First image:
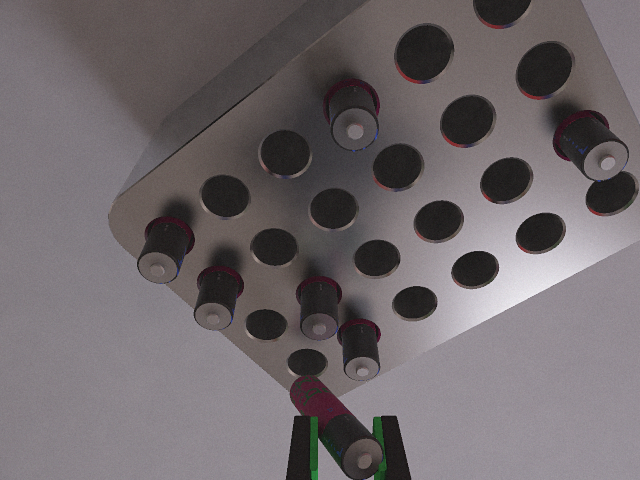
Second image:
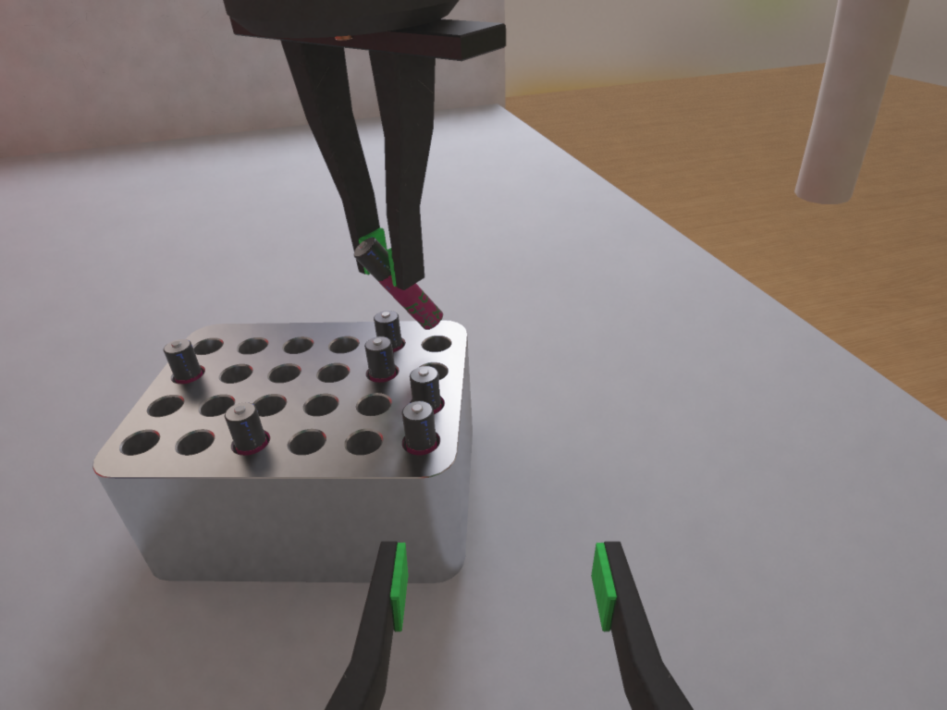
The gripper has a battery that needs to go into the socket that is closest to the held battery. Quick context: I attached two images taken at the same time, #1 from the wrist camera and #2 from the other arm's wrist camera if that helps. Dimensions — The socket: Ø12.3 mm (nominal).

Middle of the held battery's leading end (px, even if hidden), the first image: (306, 391)
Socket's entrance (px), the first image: (306, 364)
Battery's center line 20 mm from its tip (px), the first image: (328, 417)
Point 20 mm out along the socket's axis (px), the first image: (306, 415)
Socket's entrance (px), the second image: (436, 343)
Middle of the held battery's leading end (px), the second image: (433, 320)
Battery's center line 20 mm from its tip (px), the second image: (403, 289)
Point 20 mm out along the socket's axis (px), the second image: (432, 303)
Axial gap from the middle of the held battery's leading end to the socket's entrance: 11.8 mm
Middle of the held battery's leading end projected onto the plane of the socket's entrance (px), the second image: (435, 344)
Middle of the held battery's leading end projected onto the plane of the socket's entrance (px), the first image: (306, 362)

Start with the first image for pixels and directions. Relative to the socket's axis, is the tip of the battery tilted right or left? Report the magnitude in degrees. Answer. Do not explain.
17.2° left

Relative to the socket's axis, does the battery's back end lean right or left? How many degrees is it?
17.2° right

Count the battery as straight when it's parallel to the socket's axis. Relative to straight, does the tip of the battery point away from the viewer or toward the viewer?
away

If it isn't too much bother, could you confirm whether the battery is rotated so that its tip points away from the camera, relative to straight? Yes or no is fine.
Yes

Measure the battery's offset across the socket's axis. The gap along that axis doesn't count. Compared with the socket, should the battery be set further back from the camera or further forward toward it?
Further back

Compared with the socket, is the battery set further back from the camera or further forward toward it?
Further forward

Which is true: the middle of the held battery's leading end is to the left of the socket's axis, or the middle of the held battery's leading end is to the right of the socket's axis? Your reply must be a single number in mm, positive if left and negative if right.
0.1

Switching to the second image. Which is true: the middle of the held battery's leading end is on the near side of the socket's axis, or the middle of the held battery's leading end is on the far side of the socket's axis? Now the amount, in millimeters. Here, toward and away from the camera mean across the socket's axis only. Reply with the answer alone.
0.5 mm to the near side

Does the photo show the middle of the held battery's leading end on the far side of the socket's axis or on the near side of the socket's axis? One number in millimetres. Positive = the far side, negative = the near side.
-0.5
